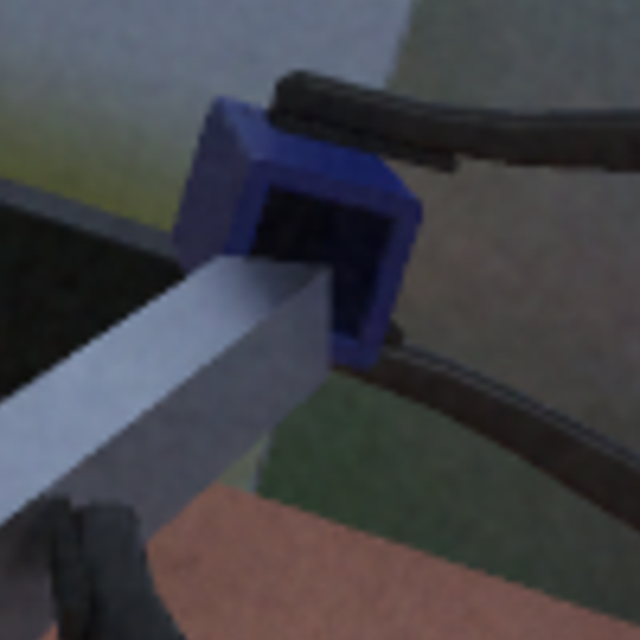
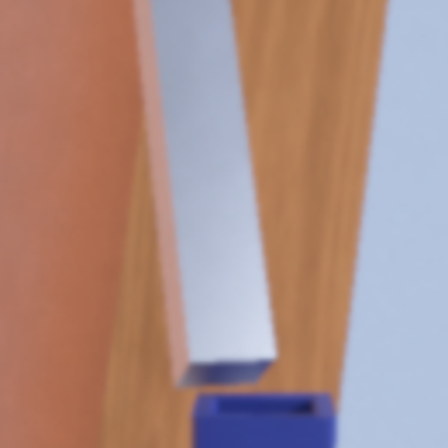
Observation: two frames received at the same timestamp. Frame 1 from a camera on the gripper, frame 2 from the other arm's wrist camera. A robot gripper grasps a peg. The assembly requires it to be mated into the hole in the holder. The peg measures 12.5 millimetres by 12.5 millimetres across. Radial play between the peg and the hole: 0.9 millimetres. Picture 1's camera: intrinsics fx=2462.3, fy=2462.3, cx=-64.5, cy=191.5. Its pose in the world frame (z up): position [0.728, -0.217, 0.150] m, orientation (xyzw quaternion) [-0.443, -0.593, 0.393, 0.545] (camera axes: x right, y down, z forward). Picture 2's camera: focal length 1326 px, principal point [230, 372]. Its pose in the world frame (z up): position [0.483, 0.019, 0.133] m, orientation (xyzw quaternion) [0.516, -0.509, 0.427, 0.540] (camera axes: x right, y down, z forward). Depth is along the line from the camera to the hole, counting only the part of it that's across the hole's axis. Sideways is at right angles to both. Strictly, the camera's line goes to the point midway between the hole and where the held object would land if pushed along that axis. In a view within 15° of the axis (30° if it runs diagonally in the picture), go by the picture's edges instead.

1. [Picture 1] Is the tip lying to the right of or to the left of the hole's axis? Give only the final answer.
Left
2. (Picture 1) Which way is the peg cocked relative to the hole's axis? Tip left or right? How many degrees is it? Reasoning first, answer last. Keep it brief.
Tip at [274, 316]
50 mm back along its center line: [98, 454]
If it were straight, that would be at [352, 467]
The difference has a component of 216.0 px left
At about 11.08 px/mm, that's 216.0 / 11.08 = 19.5 mm
Its rear end leans asin(19.5 / 50) = 23° that way, so its tip points right
Answer: Right, 23 deg
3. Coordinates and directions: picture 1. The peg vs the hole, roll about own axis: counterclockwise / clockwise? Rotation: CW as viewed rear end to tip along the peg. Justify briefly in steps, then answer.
Across its tip, its midline runs from [273, 371] to [275, 261]
Matched to the hole, that would run from [258, 367] to [289, 264]
So it's rolled about 16° counterclockwise
Answer: Counterclockwise
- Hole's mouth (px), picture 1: [313, 264]
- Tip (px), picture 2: [224, 373]
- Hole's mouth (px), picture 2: [264, 404]
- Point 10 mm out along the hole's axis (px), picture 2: [264, 335]
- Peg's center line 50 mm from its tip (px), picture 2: [188, 69]
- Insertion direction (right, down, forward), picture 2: [0.00, 0.99, 0.16]
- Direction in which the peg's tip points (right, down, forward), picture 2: [0.11, 0.95, -0.29]
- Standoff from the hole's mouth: 3.9 mm
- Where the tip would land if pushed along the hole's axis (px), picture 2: [224, 400]
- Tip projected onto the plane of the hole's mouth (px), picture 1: [269, 306]
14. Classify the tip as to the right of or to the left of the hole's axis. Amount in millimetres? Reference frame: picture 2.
Left, 5.8 mm
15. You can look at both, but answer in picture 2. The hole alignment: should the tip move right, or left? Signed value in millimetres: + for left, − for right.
-5.8
